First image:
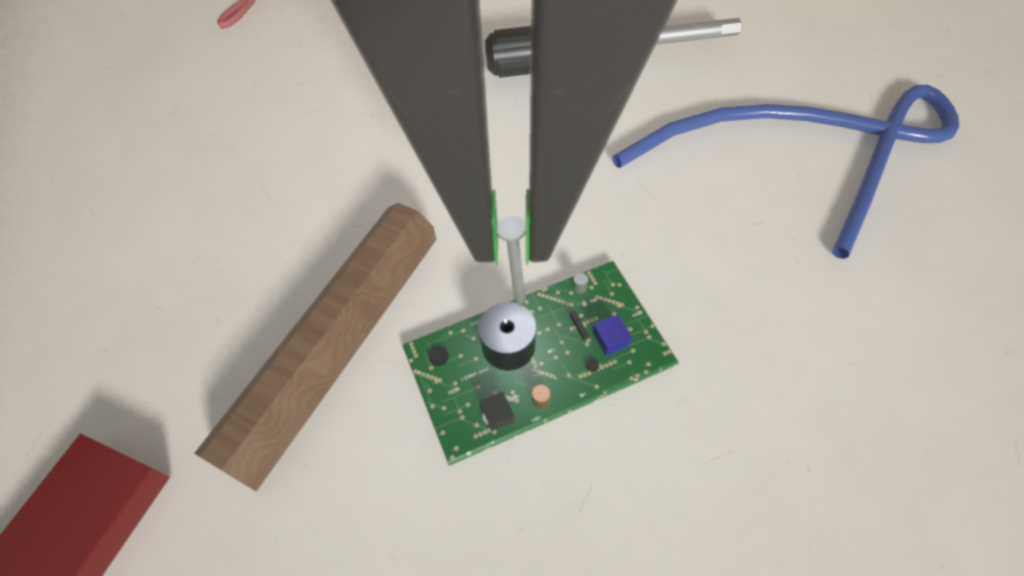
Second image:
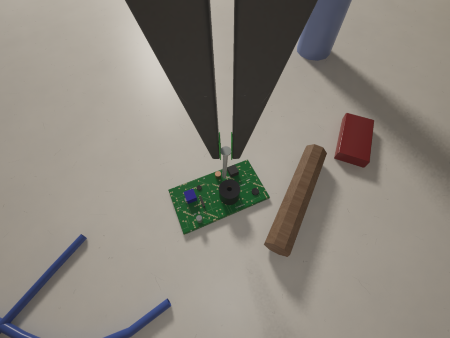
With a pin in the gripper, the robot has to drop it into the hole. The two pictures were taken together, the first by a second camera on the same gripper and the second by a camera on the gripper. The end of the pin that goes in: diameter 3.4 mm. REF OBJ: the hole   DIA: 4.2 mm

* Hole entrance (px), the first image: (507, 326)
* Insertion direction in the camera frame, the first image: [0.04, 0.52, 0.86]
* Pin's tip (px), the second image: (224, 178)

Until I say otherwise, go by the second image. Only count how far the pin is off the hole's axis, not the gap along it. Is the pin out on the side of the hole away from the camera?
Yes

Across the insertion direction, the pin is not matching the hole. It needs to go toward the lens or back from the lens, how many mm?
Toward the lens, 1.3 mm.
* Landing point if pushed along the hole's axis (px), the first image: (521, 330)
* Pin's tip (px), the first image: (520, 305)
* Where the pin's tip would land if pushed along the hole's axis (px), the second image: (224, 187)
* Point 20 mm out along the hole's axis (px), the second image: (229, 177)
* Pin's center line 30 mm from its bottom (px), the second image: (225, 158)
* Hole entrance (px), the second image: (229, 188)
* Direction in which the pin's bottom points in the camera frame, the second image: [-0.03, 0.51, 0.86]

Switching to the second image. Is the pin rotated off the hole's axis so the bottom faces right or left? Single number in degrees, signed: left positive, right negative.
2

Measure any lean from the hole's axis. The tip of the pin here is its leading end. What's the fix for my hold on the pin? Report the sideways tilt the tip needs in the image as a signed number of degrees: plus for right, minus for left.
2°

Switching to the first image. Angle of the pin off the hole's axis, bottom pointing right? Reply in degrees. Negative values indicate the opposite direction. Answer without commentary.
2

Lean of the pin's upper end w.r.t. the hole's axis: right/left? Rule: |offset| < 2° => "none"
Left
